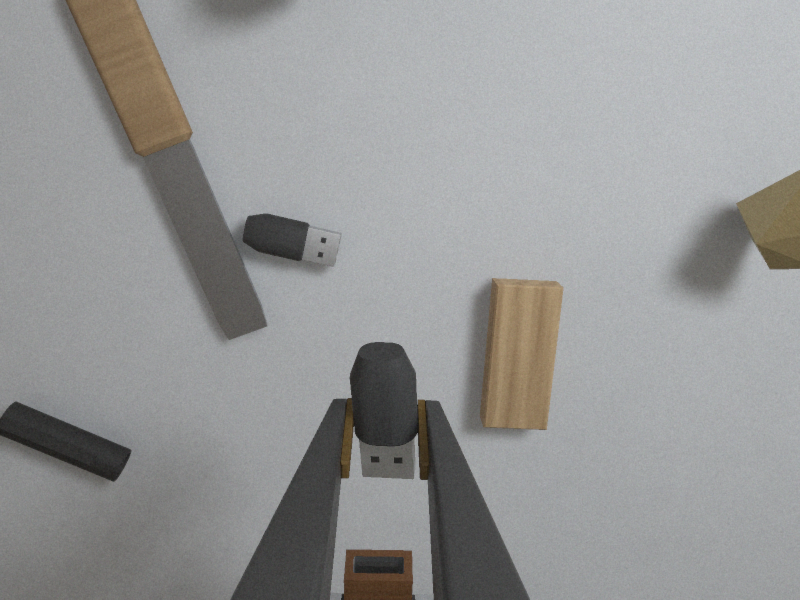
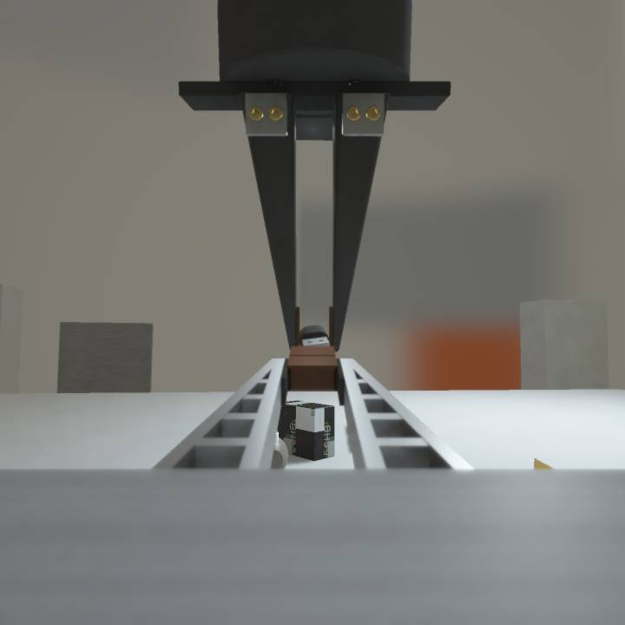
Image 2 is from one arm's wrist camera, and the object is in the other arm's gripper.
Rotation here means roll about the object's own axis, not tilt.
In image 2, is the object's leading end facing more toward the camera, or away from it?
toward
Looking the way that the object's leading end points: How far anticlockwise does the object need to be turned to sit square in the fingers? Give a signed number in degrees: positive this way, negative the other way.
+7
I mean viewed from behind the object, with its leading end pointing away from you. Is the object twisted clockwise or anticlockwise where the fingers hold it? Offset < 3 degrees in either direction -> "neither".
clockwise
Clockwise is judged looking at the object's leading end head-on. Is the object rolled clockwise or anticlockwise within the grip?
anticlockwise
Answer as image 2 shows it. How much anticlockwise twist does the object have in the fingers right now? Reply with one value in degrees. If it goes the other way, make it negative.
+7
